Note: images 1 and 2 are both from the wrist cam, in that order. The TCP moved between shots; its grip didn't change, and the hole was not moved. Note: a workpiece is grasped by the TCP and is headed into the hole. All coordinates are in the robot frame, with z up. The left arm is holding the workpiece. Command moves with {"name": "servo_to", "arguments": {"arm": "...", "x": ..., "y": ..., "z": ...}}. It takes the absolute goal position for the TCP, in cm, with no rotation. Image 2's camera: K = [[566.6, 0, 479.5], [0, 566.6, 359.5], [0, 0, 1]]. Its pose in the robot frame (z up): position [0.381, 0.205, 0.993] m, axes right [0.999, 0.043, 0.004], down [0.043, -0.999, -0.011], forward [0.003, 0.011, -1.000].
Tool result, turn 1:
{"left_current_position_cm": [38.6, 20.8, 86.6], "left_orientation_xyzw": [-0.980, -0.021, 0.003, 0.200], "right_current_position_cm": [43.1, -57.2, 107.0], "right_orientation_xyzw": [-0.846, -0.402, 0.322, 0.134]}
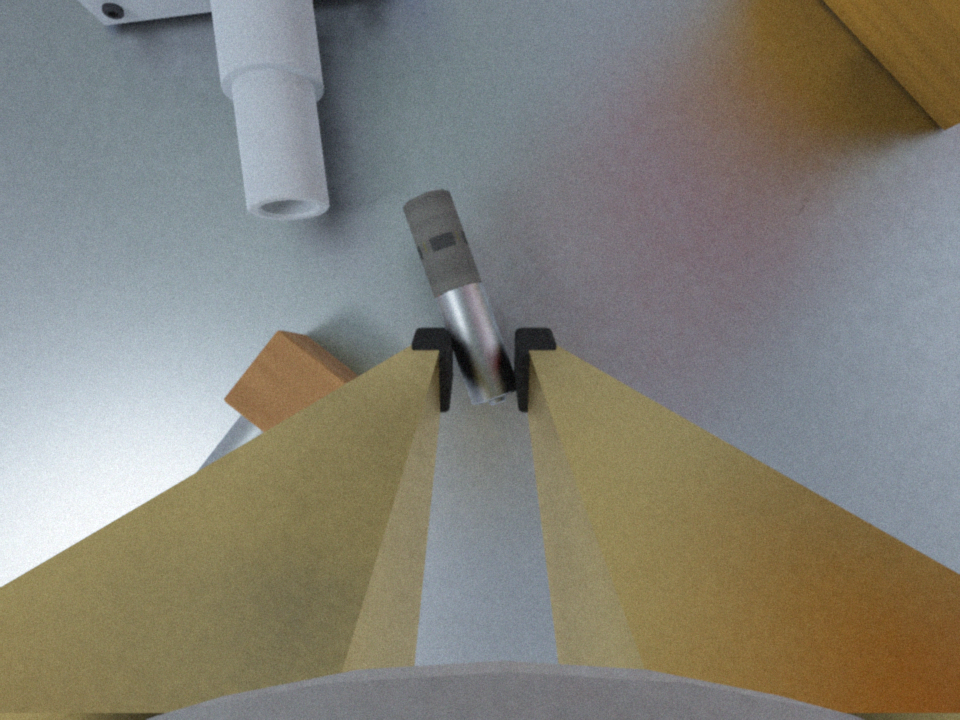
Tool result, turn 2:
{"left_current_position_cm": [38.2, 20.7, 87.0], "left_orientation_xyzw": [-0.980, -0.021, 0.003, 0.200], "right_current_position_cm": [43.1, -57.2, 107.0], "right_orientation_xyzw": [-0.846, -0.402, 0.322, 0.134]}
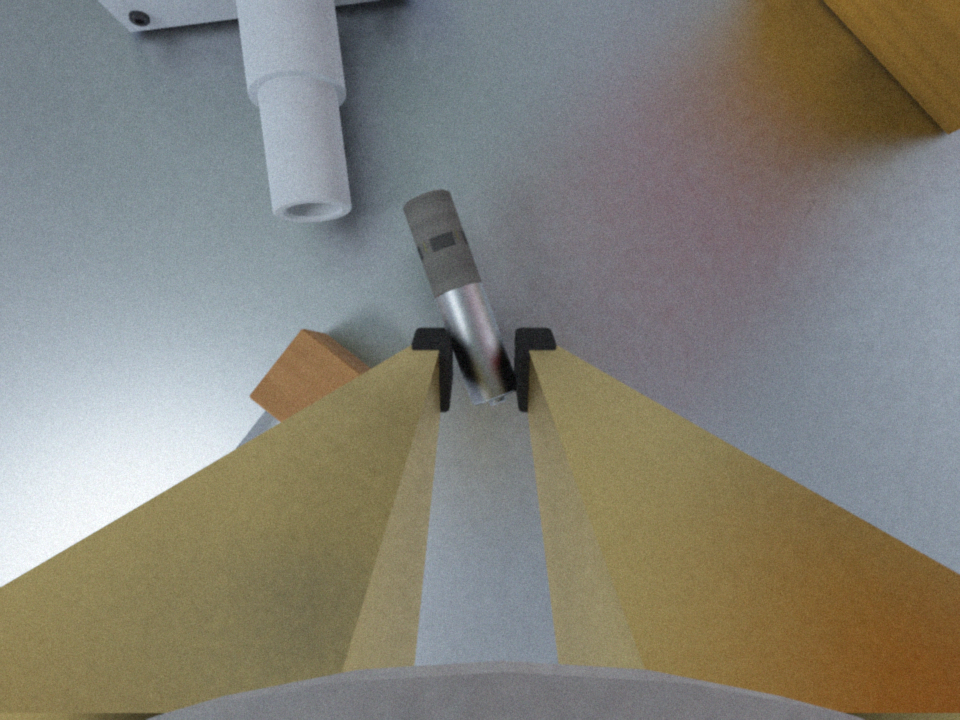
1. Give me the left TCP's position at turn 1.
[38.6, 20.8, 86.6]
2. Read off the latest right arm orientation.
[-0.846, -0.402, 0.322, 0.134]
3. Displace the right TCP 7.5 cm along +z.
{"name": "servo_to", "arguments": {"arm": "right", "x": 43.1, "y": -57.2, "z": 114.5}}
